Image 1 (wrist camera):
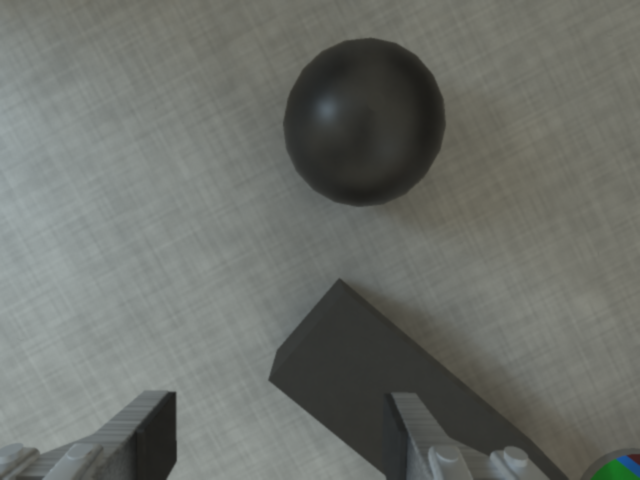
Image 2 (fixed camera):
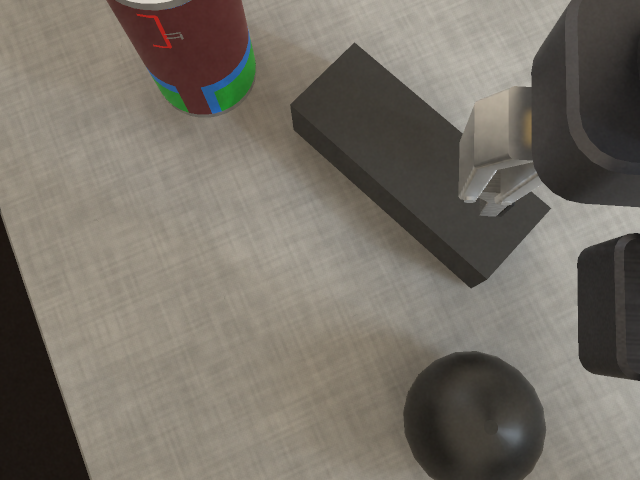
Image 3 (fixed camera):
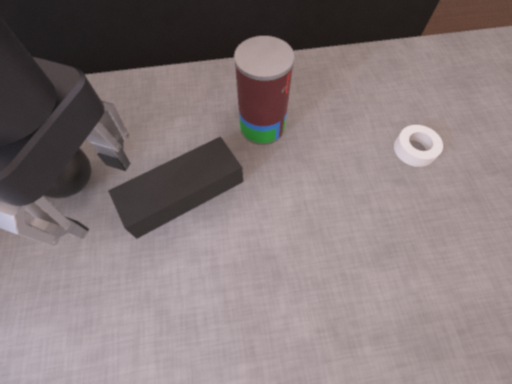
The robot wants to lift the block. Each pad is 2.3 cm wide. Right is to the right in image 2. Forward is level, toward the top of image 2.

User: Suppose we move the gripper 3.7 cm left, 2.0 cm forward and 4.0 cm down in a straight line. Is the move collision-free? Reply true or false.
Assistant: true
